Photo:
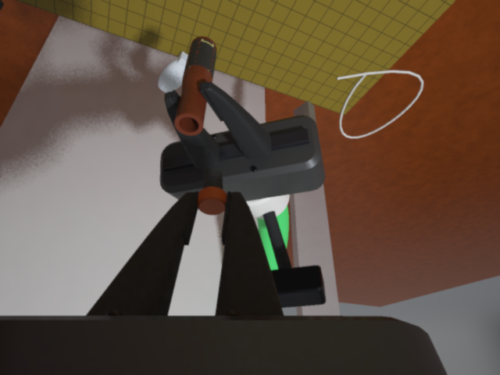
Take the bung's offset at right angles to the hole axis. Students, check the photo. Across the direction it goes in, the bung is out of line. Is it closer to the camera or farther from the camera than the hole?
Farther

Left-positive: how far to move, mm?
18.3 mm

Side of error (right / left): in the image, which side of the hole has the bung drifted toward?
Right
